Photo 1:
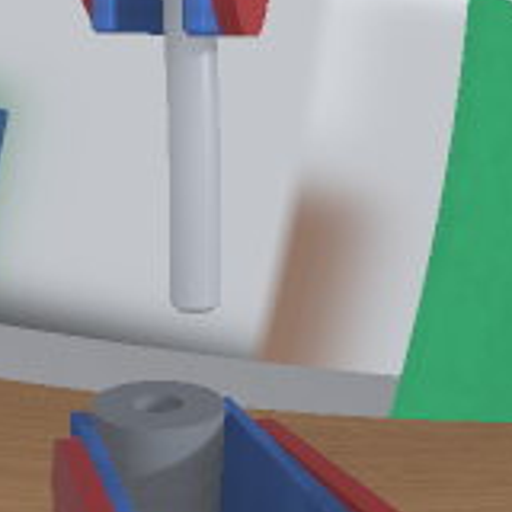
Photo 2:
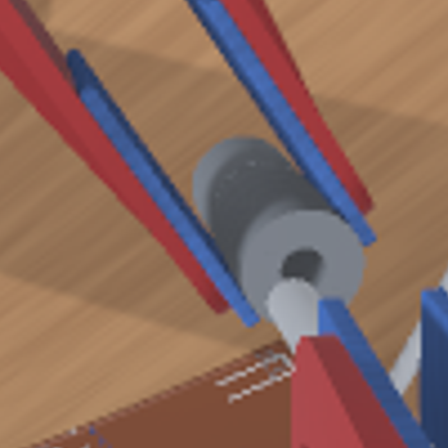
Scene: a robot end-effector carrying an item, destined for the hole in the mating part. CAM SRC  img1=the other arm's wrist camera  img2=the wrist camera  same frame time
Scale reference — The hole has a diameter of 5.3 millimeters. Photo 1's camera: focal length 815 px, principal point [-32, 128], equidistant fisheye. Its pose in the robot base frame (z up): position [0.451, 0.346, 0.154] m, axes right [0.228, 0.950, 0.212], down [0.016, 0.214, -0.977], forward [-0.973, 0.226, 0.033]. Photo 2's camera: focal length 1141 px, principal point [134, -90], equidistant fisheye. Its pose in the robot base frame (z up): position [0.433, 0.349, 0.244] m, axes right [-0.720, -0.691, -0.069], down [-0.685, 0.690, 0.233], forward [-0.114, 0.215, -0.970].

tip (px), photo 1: [195, 308]
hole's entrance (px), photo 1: [157, 403]
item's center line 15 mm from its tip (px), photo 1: [194, 159]
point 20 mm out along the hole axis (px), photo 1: [158, 218]
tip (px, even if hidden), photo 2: [290, 299]
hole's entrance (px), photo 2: [303, 270]
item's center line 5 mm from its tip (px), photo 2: [301, 316]
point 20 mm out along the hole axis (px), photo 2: [354, 339]
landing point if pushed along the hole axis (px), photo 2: [266, 263]
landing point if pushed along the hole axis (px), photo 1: [192, 411]
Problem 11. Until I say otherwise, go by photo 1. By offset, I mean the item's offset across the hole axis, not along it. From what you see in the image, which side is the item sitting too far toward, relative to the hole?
The right
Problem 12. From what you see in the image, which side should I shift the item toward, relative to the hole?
The left
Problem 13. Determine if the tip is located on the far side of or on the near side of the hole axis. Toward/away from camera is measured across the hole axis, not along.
near side
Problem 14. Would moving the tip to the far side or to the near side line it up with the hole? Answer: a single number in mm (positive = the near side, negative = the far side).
-2.4
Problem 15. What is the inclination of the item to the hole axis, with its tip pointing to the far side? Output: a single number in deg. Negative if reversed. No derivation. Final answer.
1.5
